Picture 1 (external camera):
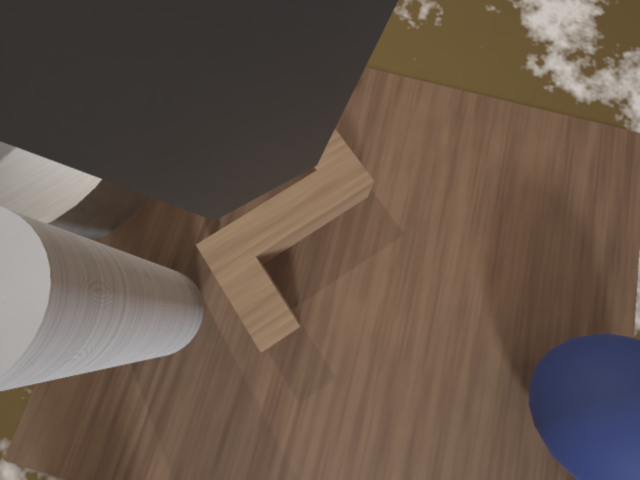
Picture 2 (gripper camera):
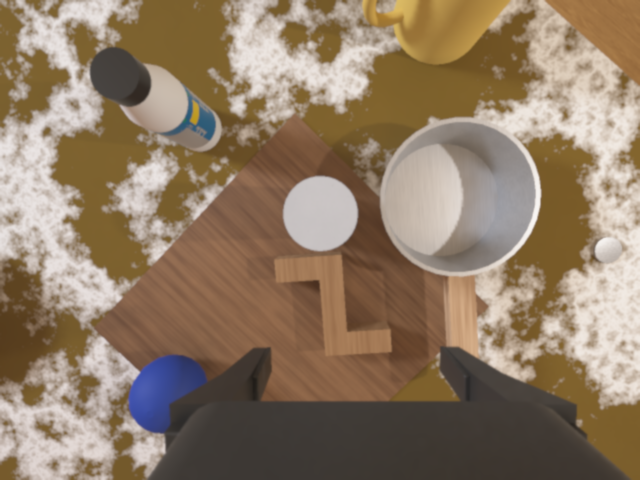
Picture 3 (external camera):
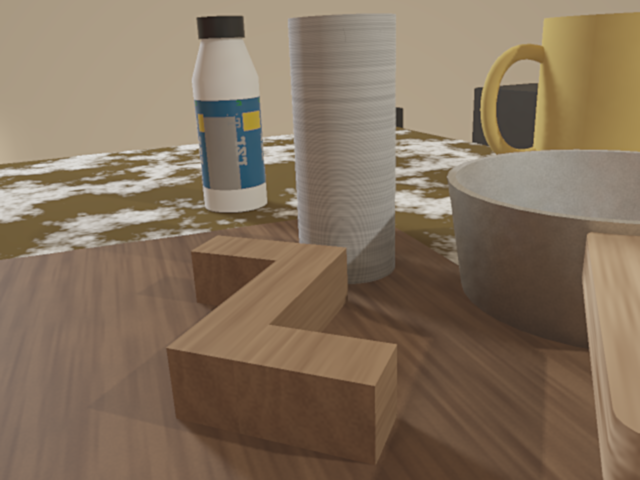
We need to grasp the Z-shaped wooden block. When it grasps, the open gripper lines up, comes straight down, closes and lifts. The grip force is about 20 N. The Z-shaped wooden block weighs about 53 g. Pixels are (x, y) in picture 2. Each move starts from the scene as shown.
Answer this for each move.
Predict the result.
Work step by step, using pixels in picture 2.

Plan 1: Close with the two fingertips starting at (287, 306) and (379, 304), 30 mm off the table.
Way in: clear.
Between the pads: nothing. They close 6 mm short of it.
Answer: The fingers miss it, and close on air.

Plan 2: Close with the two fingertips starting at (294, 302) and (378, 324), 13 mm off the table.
Way in: a finger hits the Z-shaped wooden block at (381, 329).
Answer: A finger hits the Z-shaped wooden block on the way in.

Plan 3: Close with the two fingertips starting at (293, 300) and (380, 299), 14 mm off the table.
Way in: clear.
The fingers overlap it by 9 mm from their tips.
Width at the pads: 21 mm
Once gripped, the pads press on it head-on.
Weight: about 53 g
Center of mass: (333, 302), 3 mm horizontally from the middle of where it's gripped
The pads can hold that.
Answer: It's held firmly, and lifts cleanly.

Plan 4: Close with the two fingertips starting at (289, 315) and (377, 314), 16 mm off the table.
Way in: clear.
The fingers overlap it by 7 mm from their tips.
Width at the pads: 21 mm
Once gripped, the pads press on it head-on.
Weight: about 53 g
Center of mass: (333, 302), 10 mm horizontally from the middle of where it's gripped
The pads can hold that.
Answer: It's held firmly, and lifts cleanly.

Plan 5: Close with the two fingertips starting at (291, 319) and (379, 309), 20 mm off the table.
Way in: clear.
The fingers overlap it by 4 mm from their tips.
Width at the pads: 21 mm
Once gripped, the pads press on it head-on.
Weight: about 53 g
Center of mass: (333, 302), 9 mm horizontally from the middle of where it's gripped
The pads can hold that.
Answer: It's held firmly, and lifts cleanly.
